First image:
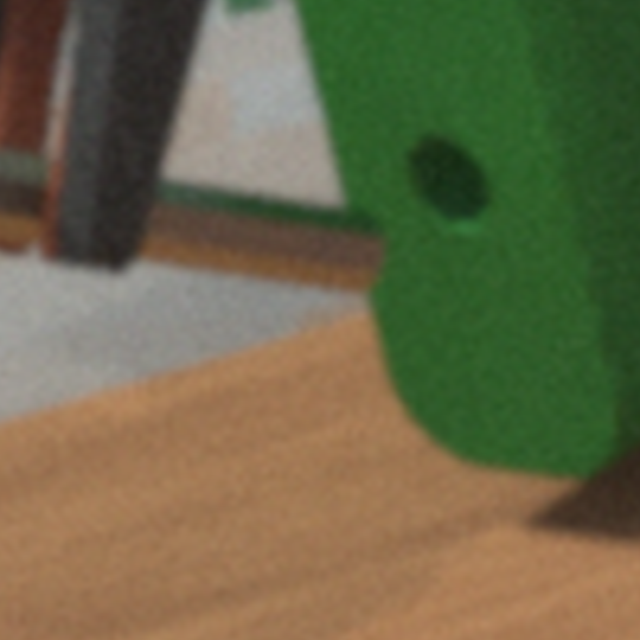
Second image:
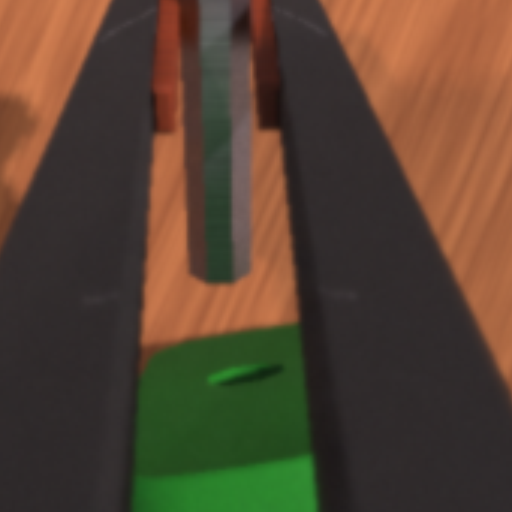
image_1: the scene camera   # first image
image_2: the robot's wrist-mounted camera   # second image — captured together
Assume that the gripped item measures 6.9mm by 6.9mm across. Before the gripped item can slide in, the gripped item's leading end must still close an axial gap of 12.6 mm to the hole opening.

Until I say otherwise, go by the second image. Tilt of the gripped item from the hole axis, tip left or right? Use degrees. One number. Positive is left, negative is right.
7.0

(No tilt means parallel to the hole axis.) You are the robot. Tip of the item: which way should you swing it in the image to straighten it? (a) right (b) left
a

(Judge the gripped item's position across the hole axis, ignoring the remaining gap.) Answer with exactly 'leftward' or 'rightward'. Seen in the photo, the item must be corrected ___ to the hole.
rightward

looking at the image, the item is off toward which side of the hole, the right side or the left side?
the left side

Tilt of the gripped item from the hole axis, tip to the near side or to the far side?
Far side

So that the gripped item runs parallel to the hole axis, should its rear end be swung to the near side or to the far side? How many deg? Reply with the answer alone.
30.3° to the far side
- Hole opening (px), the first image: (448, 182)
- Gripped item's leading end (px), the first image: (356, 252)
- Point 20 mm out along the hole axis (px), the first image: (285, 278)
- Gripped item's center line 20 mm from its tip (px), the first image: (153, 219)
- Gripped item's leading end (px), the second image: (219, 265)
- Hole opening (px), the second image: (245, 374)
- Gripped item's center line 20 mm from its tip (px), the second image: (216, 109)
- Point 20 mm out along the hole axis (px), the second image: (215, 200)
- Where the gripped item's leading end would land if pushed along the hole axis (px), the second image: (238, 373)
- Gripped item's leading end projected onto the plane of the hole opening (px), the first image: (458, 192)

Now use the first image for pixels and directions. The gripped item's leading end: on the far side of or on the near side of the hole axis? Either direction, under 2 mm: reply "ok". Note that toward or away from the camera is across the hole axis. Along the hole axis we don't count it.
ok
